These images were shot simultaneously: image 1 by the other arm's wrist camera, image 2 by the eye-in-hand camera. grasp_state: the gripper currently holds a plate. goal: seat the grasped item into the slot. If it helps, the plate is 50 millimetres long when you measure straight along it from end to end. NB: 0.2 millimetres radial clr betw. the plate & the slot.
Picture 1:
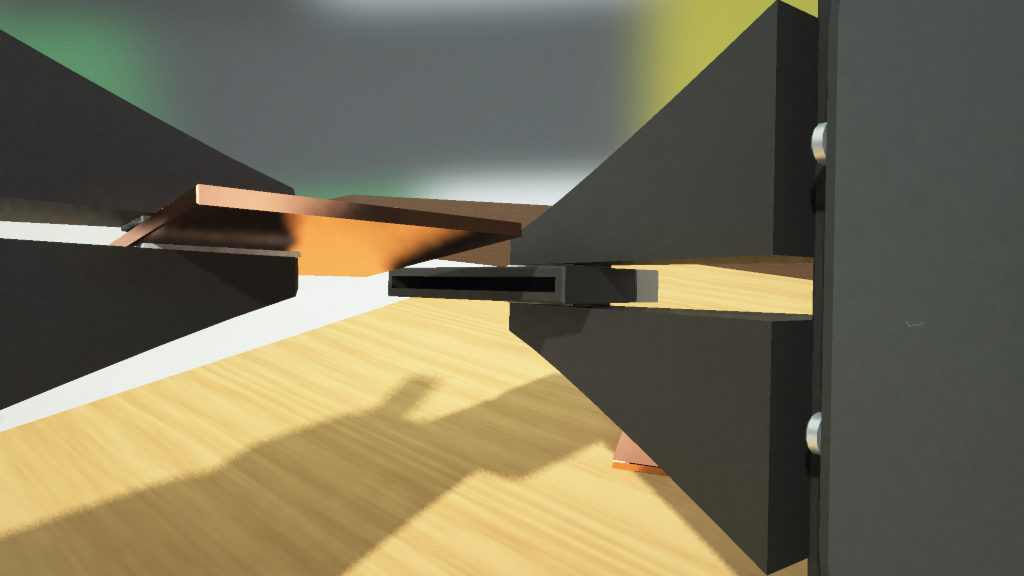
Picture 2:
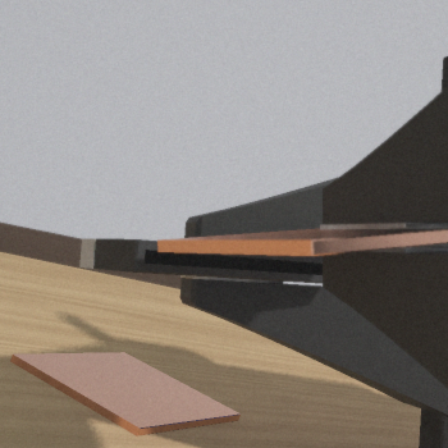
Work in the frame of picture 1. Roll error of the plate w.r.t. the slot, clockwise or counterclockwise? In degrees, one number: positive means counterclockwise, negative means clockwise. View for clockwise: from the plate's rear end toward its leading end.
8

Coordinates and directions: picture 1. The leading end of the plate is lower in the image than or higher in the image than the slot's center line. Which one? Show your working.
Leading end at (434, 253), slot at (462, 283)
Gap along the axis ≈ 6.5 mm
Pushed straight in, it lands at (460, 255)
Its miss has a component of 27.9 px up in the image
Scale that way ≈ 5.15 px/mm
Offset = 27.9 / 5.15 = 5.4 mm
Final answer: higher

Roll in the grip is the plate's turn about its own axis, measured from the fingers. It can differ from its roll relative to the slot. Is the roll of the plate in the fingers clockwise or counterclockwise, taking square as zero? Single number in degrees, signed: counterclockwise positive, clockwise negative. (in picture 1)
4

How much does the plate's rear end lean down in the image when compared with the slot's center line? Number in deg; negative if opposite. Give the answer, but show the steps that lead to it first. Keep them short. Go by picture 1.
Leading end at (434, 253)
50 mm back along its center line: (135, 234)
If it were straight, that would be at (137, 236)
The difference has a component of 2.2 px up in the image
At about 7.55 px/mm, that's 2.2 / 7.55 = 0.3 mm
Its rear end leans asin(0.3 / 50) = 0° that way
Final answer: 0

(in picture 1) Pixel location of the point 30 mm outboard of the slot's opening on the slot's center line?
(322, 281)

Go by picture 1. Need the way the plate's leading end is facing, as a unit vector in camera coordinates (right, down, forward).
[0.71, 0.01, 0.70]

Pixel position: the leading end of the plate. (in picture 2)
(264, 237)

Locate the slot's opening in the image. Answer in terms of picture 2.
(250, 264)

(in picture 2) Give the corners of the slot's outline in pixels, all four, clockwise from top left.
(145, 249), (339, 264), (338, 276), (144, 263)

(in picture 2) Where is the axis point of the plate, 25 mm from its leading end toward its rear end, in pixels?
(338, 237)

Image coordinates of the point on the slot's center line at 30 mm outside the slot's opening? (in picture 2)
(337, 269)

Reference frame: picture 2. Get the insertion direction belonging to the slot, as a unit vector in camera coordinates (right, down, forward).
[-0.60, -0.01, 0.80]

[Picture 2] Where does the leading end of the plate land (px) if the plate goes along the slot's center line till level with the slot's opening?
(248, 237)
